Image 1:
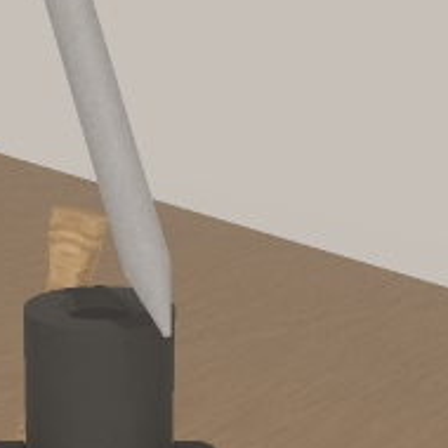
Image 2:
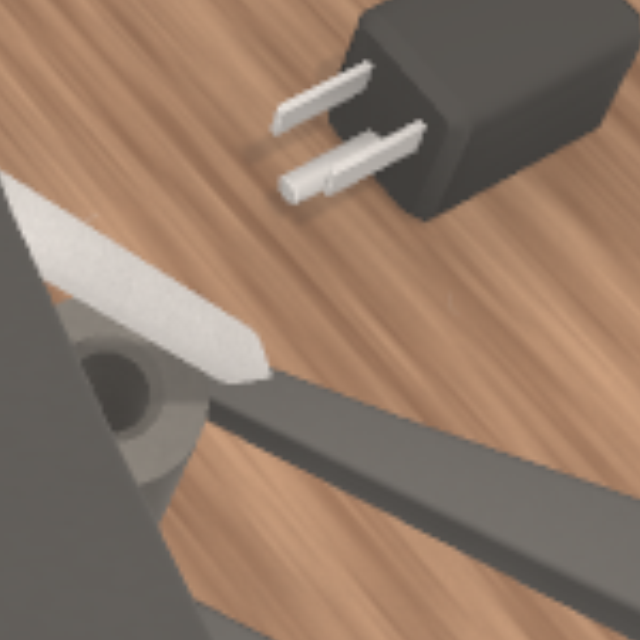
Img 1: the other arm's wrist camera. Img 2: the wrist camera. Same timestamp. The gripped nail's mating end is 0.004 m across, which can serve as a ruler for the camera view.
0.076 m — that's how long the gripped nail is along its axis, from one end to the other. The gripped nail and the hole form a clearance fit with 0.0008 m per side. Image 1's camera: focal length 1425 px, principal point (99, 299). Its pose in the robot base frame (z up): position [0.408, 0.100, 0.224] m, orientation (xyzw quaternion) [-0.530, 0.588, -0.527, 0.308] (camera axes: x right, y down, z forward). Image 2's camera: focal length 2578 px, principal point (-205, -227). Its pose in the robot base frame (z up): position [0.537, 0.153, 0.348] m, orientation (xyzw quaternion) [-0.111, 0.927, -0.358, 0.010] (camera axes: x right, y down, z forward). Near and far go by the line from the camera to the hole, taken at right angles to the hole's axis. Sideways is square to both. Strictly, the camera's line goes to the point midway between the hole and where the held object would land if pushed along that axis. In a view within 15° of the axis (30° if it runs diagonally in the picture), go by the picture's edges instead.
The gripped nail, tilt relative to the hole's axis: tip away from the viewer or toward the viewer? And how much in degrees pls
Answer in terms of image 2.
away, 17°
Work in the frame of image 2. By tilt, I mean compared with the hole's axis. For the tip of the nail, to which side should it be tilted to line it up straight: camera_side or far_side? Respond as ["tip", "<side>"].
["tip", "camera_side"]
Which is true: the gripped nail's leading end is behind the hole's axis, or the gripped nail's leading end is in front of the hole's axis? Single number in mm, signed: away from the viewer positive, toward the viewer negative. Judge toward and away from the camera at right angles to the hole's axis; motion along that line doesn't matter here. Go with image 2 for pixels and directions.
5.5
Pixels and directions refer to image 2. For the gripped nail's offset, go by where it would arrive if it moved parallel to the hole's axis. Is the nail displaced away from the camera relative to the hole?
Yes
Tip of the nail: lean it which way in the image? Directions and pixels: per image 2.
Left
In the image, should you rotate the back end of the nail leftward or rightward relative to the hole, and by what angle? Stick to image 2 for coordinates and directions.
Rightward, 26°
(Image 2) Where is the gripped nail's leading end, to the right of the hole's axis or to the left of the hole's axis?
right
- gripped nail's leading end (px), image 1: (167, 336)
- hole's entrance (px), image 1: (99, 307)
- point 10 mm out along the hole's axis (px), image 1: (99, 196)
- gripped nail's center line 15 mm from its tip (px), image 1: (117, 167)
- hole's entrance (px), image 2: (109, 387)
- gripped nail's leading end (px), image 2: (267, 373)
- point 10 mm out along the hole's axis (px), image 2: (125, 339)
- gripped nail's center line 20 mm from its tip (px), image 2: (146, 301)
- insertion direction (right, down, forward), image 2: [0.00, 0.51, 0.86]
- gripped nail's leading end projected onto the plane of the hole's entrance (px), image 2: (266, 375)
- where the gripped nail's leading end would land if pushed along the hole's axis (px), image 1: (167, 339)
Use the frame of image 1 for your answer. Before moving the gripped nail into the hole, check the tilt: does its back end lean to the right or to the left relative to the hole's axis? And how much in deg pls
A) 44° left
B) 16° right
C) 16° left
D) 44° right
C
